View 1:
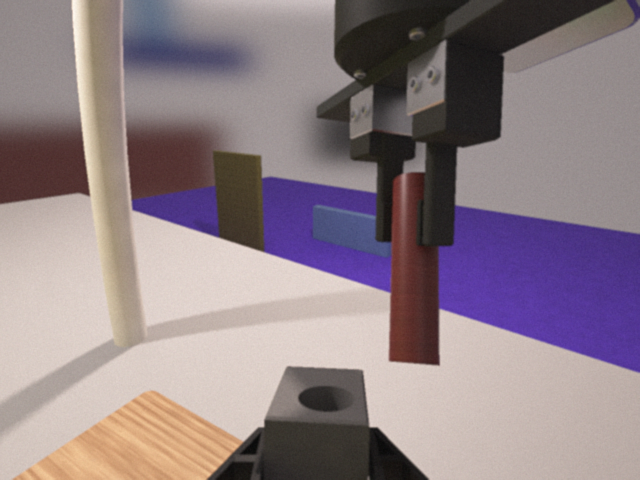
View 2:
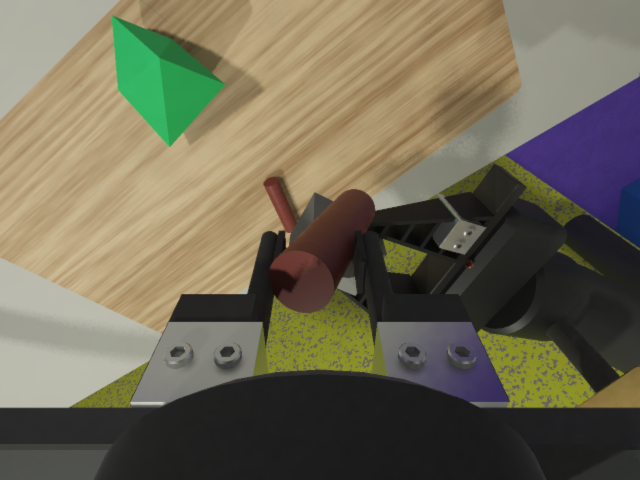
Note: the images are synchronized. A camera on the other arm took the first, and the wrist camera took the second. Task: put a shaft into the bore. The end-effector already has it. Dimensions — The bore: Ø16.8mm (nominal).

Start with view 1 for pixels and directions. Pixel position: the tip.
[413, 363]
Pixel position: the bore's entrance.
[326, 397]
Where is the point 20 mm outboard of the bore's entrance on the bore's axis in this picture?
[327, 331]
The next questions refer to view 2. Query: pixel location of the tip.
[354, 209]
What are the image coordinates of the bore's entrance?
[348, 263]
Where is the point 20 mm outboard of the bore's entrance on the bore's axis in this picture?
[352, 292]
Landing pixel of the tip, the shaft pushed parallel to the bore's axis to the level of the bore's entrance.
[353, 202]
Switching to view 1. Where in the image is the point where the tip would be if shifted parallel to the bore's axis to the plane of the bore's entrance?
[413, 382]
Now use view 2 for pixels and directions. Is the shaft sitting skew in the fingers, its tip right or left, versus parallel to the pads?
right
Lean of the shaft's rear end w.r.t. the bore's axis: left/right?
left
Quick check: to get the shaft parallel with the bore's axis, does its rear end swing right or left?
right
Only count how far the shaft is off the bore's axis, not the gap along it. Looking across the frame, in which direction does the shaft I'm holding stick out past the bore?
To the right.
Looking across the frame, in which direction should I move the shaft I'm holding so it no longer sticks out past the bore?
To the left.
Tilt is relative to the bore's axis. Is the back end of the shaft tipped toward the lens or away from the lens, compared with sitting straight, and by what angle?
Toward the lens, 14°
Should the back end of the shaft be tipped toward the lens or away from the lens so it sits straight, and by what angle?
Away from the lens, 14°
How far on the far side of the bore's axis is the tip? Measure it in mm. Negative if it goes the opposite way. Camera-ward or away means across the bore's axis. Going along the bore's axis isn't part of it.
-31
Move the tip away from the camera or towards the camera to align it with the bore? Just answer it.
away
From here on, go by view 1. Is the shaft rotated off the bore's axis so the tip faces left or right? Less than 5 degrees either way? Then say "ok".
ok
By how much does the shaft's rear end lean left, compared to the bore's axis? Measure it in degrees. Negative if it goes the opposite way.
-1
